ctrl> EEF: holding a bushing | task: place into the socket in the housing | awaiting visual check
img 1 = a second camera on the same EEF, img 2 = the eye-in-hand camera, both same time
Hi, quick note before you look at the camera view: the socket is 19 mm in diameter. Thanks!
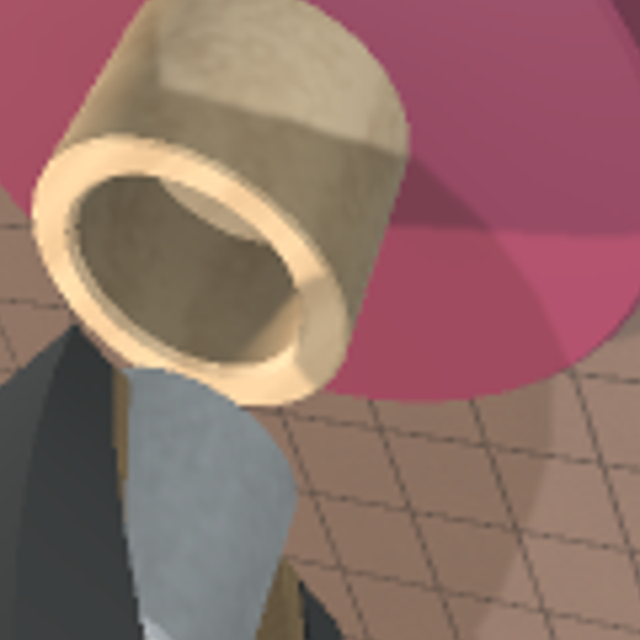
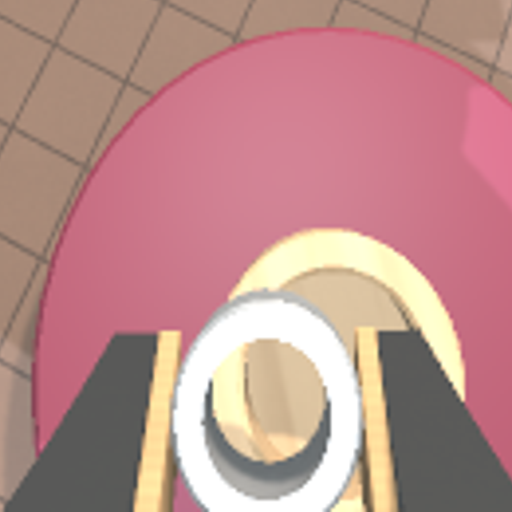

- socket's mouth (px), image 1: [182, 278]
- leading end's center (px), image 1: [190, 453]
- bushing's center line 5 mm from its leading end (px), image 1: [163, 521]
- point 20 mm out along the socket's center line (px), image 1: [66, 534]
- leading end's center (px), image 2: [268, 389]
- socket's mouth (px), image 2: [335, 383]
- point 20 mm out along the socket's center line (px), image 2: [345, 416]
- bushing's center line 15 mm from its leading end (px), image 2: [266, 416]
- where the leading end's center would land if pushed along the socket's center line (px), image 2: [269, 376]
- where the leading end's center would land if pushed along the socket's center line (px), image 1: [233, 345]

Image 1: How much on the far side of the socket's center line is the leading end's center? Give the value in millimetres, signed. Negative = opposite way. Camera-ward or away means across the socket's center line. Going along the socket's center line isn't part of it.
+3.9

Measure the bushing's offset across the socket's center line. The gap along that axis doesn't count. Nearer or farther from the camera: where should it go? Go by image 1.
nearer
